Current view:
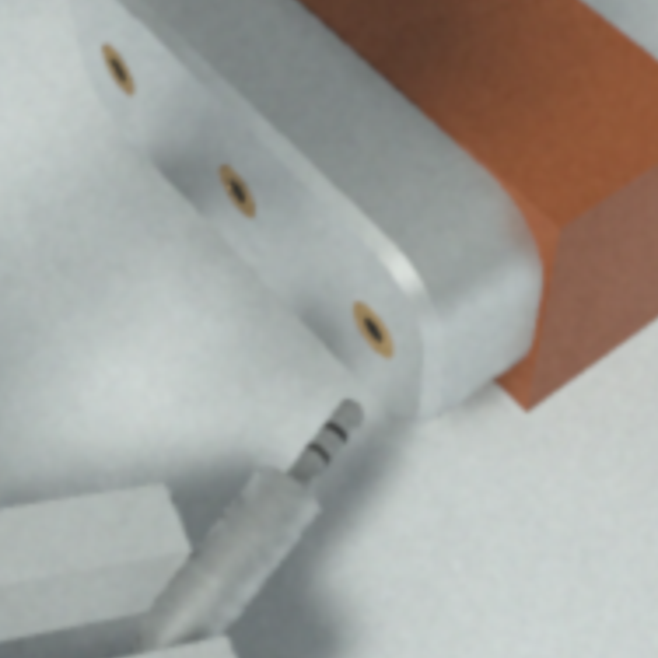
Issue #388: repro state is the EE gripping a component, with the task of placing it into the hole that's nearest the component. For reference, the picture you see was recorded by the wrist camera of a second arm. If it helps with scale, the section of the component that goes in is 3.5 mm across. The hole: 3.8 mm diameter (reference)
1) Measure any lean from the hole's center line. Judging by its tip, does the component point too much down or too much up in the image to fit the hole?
up

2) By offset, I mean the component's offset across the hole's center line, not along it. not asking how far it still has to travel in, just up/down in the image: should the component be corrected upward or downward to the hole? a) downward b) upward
b

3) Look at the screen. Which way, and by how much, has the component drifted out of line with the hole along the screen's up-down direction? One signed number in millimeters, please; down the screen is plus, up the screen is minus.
+6.7 mm

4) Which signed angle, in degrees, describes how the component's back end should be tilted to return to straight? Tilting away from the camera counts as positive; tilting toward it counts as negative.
+5°

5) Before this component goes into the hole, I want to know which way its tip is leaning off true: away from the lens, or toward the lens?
Away from the lens
